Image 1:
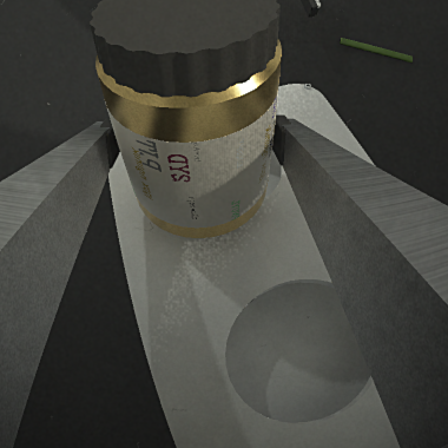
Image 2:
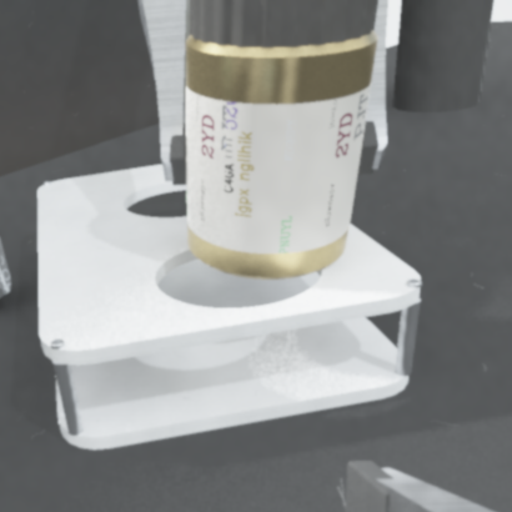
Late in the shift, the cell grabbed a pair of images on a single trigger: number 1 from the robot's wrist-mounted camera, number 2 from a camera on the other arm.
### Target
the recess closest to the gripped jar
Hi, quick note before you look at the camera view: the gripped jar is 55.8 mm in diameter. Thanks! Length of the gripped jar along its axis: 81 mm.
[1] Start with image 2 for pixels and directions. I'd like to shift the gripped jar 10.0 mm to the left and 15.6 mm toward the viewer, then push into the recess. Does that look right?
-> No. Swing the gripped jar's rear end 4 deg to the left and 5 deg away from the viewer, pivoting on its bottom. Then make that move, and guide it straight in.
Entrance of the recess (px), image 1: (222, 157)
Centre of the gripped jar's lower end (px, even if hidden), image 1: (200, 182)
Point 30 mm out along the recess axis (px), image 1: (226, 113)
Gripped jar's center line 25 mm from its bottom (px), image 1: (196, 143)
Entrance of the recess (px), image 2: (236, 270)
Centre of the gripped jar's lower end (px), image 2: (264, 244)
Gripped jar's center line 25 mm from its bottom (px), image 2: (269, 176)
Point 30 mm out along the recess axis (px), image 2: (233, 184)
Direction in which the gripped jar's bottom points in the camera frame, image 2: [0.05, 0.81, 0.59]
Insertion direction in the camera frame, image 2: [0.11, 0.85, 0.51]
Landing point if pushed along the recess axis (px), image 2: (264, 252)
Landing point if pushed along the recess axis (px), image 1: (200, 186)
